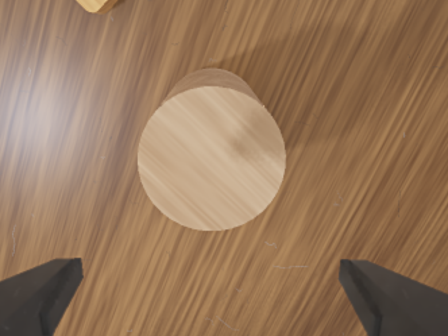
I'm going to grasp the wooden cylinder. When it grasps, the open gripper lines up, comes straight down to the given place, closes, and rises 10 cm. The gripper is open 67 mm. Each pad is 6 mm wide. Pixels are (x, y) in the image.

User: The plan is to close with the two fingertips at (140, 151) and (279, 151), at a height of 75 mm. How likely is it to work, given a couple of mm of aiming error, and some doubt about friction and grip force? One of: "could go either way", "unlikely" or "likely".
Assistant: likely
